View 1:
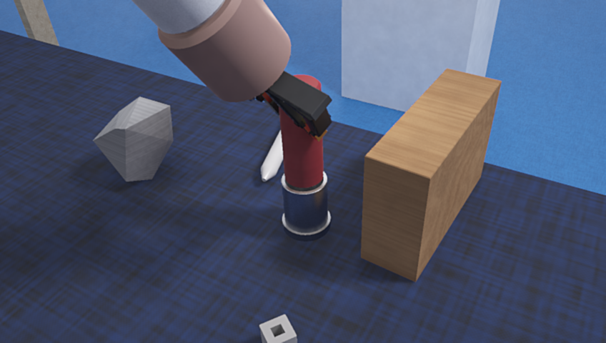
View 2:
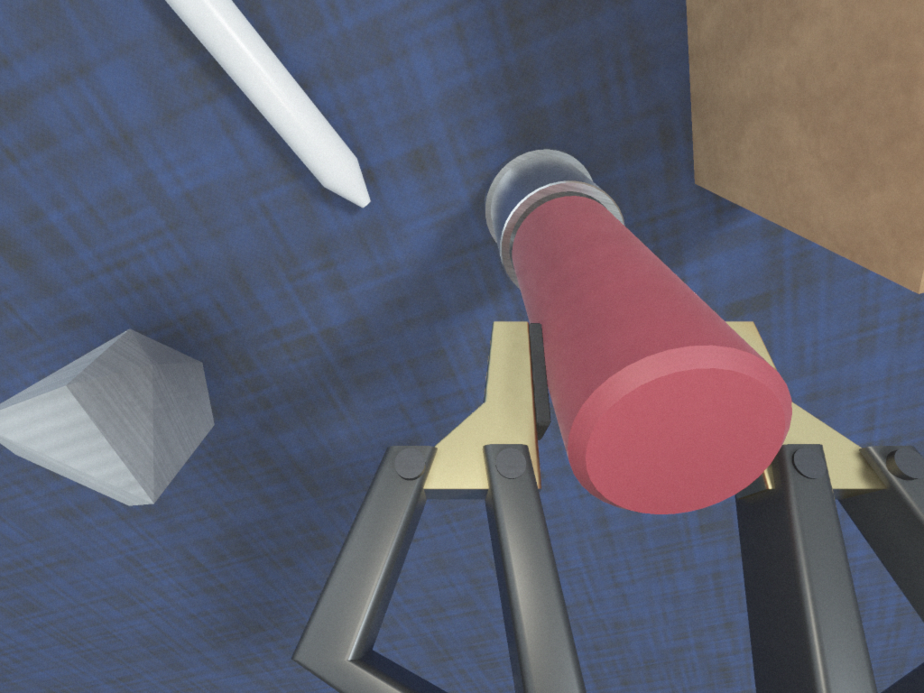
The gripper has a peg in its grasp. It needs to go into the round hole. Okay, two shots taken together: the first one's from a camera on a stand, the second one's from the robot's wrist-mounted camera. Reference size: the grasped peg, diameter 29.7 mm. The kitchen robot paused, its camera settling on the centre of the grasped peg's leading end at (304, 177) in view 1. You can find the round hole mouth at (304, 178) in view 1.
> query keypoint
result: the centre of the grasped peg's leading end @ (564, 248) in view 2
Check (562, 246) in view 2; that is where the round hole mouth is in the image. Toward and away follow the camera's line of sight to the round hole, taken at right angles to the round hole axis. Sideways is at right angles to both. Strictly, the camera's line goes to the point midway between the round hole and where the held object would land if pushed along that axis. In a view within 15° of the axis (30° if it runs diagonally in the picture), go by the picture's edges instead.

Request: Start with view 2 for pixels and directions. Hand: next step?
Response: It's lined up and straight, so guide it straight in.
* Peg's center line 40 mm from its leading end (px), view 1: (301, 133)
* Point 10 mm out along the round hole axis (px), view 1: (303, 168)
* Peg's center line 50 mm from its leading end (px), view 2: (616, 336)
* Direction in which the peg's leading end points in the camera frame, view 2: [0.00, -0.51, 0.86]
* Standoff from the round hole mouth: 1.8 mm
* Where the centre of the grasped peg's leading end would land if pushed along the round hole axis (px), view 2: (563, 246)
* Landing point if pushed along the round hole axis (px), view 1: (304, 179)
